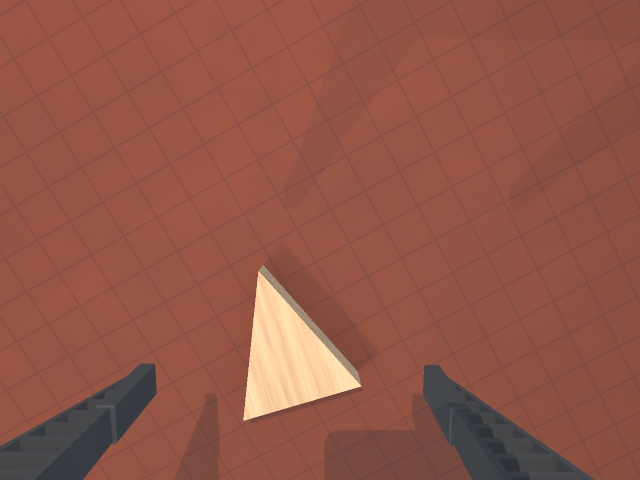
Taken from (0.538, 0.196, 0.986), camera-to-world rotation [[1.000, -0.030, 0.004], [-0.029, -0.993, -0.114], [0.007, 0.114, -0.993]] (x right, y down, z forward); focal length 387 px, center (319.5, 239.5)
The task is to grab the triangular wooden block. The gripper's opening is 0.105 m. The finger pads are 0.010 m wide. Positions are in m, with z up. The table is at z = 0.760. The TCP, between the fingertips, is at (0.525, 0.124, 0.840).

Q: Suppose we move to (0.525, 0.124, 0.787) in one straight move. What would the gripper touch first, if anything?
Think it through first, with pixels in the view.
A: Path of the gripper's tip: (290, 379) to (297, 331)
Height above the table: 0.080 m to 0.027 m
Nothing is in the way.
Answer: Nothing
